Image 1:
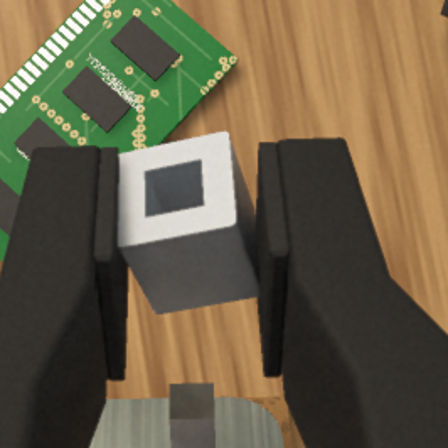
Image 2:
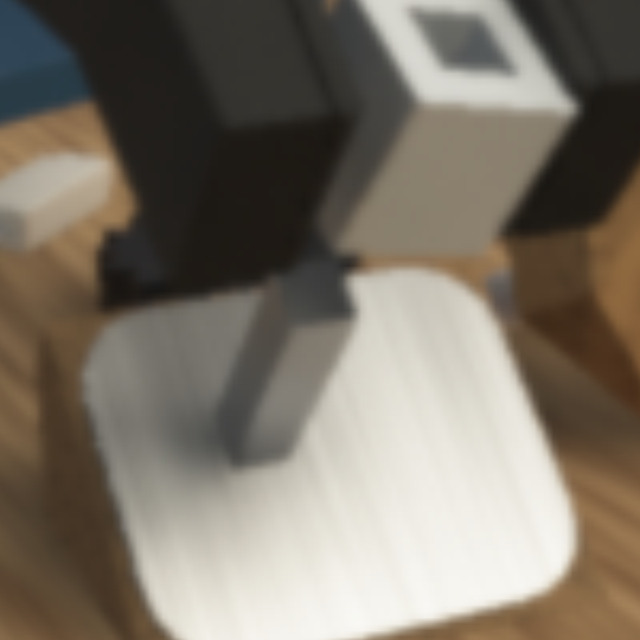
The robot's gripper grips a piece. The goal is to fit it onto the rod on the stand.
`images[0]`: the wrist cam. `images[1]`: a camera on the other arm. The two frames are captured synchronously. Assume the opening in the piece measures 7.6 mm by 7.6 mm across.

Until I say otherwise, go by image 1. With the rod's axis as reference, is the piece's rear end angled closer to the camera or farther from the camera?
Closer

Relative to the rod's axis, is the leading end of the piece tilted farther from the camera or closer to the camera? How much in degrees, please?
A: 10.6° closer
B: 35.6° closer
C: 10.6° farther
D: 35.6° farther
C

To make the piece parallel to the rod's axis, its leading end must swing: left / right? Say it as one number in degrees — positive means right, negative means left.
-13.8

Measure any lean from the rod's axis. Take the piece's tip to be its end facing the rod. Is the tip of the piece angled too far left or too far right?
Too far right

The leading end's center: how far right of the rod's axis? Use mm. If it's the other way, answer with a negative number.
+2.4

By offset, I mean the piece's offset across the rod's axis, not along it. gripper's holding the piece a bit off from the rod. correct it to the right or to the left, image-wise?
to the left

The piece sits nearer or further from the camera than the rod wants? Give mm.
Further, 4.9 mm.

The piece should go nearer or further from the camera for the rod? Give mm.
Nearer, 4.9 mm.

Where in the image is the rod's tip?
(191, 400)

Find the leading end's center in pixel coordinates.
(205, 261)

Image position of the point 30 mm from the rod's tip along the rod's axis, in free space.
(187, 258)

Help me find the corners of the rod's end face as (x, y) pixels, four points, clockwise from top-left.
(169, 383), (213, 382), (215, 418), (169, 419)

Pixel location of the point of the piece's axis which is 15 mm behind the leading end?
(176, 195)

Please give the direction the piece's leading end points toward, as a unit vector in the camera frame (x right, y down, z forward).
[0.29, 0.54, 0.79]

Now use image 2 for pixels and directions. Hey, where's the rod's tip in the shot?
(316, 292)

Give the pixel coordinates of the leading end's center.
(375, 191)

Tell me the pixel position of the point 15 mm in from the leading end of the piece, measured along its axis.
(453, 55)

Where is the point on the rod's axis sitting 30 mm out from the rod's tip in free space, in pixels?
(400, 103)

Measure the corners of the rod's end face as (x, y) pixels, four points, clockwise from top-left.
(272, 267), (338, 257), (360, 317), (293, 328)

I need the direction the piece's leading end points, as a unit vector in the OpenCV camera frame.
[-0.41, 0.67, 0.62]

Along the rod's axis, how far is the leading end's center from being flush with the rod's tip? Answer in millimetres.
24.7 mm

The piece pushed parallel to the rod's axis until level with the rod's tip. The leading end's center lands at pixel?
(307, 339)

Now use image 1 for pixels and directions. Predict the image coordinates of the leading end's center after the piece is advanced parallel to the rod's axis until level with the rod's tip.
(207, 375)

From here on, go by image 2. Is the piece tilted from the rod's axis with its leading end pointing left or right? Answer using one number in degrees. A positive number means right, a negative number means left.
-4.4
